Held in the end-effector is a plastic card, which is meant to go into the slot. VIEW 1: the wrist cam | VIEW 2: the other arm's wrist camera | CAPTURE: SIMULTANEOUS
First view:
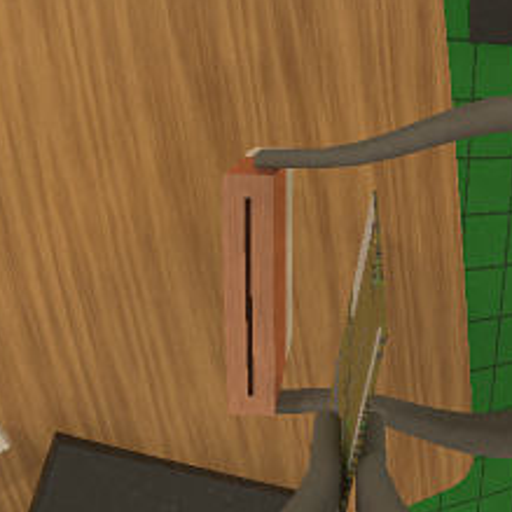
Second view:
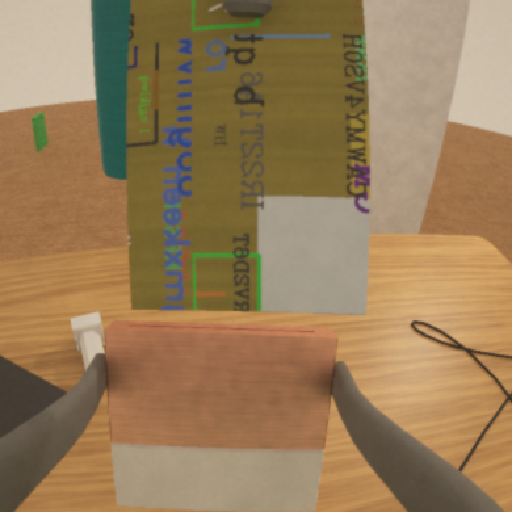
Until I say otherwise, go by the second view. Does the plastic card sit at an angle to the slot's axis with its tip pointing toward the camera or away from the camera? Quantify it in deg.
0°
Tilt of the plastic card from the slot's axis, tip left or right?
Right
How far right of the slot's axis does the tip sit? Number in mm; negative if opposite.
5.8
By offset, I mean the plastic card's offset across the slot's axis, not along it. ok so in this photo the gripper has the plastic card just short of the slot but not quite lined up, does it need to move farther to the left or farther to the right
farther to the left
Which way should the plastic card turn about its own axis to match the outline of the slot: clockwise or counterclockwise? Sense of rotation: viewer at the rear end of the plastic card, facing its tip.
Counterclockwise
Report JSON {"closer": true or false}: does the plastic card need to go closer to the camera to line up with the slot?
{"closer": false}
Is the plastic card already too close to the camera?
Yes
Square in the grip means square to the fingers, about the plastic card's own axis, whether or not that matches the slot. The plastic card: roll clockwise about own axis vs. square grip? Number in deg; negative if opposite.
9
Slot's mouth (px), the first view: (248, 300)
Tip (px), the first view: (352, 296)
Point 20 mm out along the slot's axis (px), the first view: (237, 326)
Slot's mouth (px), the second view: (221, 328)
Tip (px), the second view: (245, 311)
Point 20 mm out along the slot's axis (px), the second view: (223, 258)
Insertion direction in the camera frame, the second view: [-0.04, 0.96, 0.28]
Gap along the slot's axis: 10.4 mm
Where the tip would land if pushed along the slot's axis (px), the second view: (243, 355)
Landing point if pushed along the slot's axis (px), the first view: (353, 283)
